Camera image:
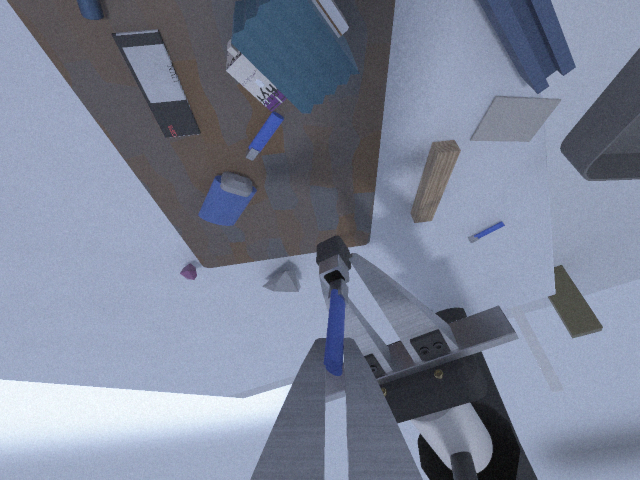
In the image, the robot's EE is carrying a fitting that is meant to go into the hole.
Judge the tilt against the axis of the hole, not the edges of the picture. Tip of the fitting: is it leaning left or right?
Right.
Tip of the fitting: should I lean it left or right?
Left.
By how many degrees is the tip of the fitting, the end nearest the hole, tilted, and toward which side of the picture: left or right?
5° to the right
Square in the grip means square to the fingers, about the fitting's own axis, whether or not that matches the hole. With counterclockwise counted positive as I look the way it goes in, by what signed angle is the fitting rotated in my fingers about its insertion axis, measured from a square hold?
28°
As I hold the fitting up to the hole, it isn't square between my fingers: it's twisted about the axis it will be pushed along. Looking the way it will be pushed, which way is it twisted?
Counterclockwise
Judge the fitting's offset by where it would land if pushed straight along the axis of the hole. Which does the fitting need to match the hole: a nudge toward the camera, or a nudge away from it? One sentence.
It needs a nudge toward the camera.
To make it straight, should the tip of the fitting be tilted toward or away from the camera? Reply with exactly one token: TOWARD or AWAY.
TOWARD
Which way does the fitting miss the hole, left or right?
right
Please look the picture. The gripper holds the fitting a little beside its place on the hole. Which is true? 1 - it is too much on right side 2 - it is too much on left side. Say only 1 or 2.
1
